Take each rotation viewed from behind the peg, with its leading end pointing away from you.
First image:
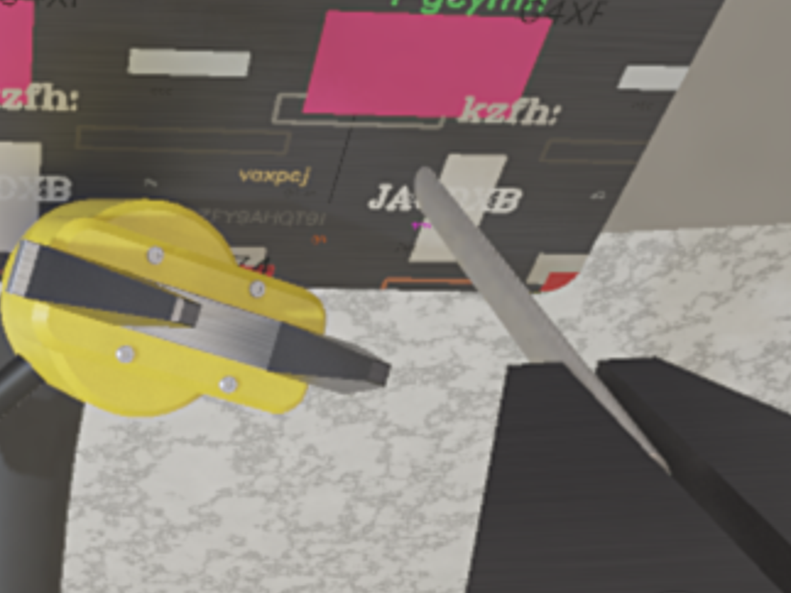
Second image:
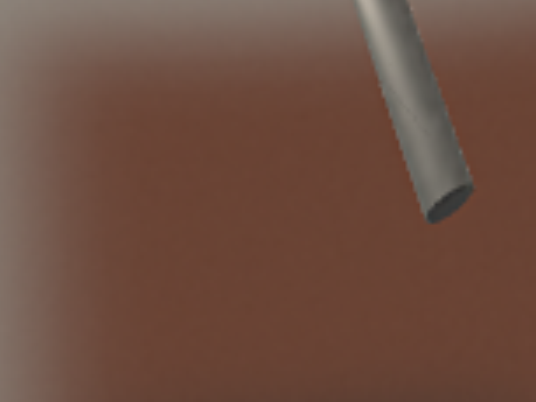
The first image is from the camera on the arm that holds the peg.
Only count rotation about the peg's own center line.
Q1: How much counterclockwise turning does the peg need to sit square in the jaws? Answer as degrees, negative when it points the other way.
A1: -13
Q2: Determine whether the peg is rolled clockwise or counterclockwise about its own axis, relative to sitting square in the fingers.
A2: Counterclockwise
